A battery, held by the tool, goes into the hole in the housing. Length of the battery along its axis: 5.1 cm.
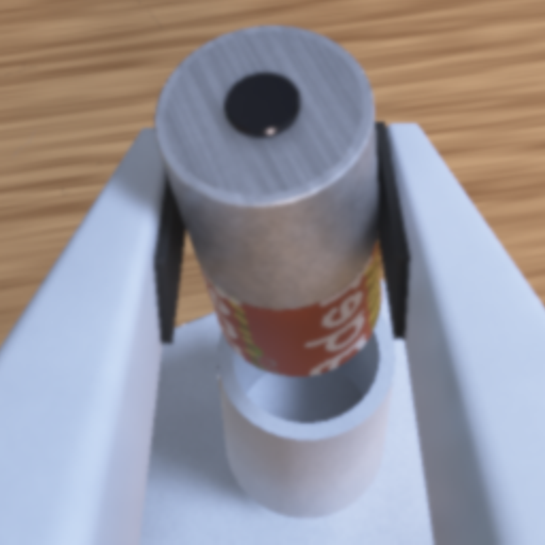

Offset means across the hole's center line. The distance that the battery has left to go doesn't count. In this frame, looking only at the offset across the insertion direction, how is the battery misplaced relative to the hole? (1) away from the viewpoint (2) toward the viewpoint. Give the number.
2

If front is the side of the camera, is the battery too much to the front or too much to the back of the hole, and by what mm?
Too much to the front, 7.4 mm.

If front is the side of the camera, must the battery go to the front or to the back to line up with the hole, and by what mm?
To the back, 7.4 mm.

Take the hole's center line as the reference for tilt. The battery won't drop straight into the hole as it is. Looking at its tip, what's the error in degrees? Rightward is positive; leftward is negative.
+5°

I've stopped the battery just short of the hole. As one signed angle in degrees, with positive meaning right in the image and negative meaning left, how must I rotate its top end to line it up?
5°

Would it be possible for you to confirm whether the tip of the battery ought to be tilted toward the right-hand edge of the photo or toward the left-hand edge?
It ought to be tilted toward the left-hand edge.

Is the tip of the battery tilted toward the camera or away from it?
away

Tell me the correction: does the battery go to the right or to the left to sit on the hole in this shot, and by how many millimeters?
To the right, 1.4 millimeters

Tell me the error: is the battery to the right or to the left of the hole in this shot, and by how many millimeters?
To the left, 1.4 millimeters

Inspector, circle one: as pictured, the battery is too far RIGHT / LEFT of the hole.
Left
